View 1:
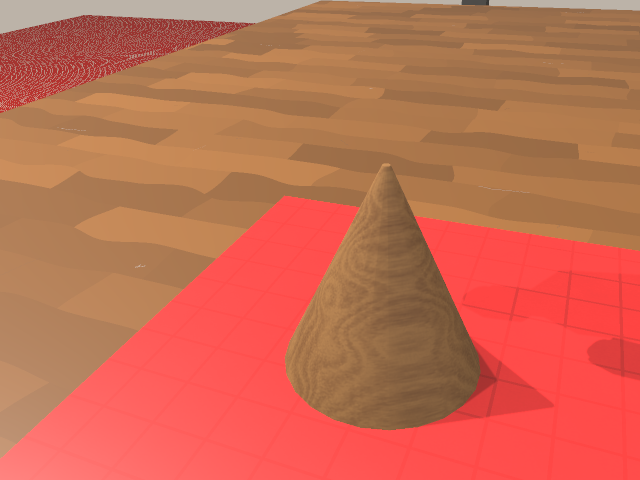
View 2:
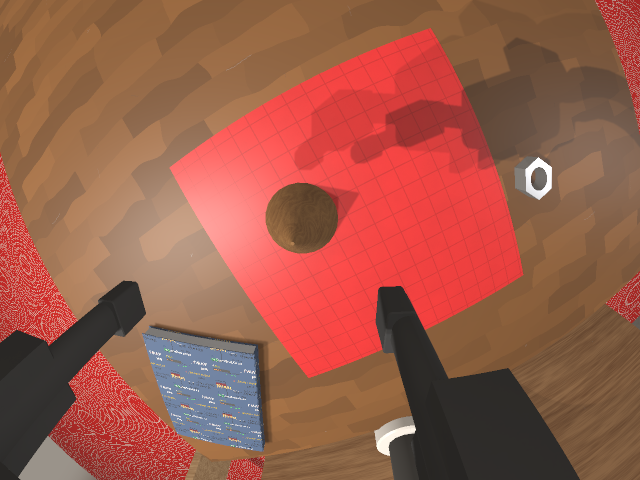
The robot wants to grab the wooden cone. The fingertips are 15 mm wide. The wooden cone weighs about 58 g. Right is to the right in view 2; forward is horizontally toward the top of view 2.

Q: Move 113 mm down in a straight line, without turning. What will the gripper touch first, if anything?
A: Nothing
